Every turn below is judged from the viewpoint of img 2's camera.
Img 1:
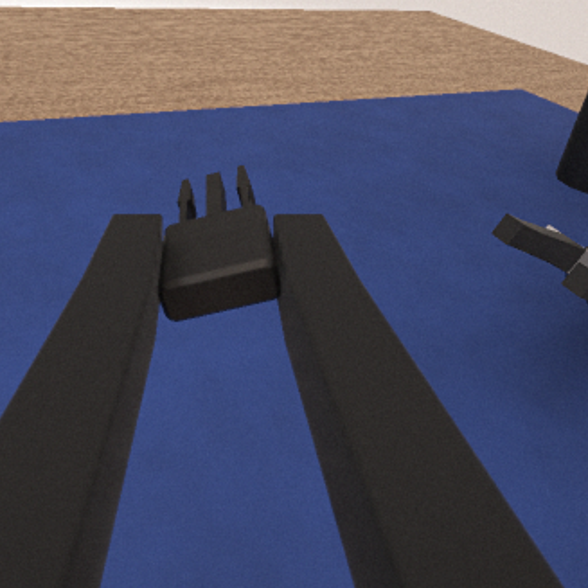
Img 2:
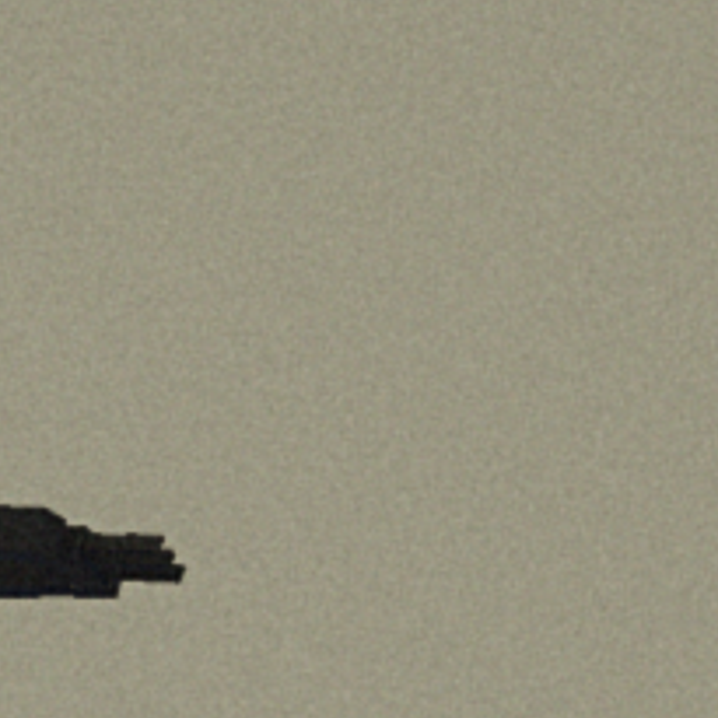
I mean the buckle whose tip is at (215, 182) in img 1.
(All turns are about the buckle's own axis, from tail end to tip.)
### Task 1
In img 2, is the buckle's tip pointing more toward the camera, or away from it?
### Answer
Toward
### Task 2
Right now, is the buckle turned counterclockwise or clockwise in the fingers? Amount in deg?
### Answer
15.2° clockwise
